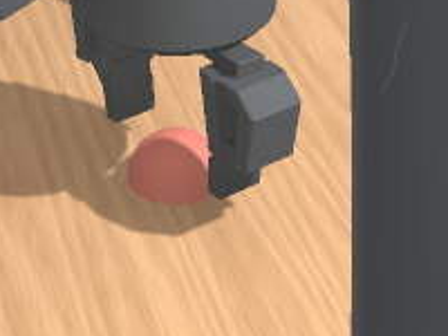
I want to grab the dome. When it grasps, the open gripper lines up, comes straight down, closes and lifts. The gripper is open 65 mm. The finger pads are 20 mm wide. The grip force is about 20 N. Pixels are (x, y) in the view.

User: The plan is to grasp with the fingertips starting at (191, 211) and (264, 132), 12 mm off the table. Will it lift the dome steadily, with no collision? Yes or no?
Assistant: No
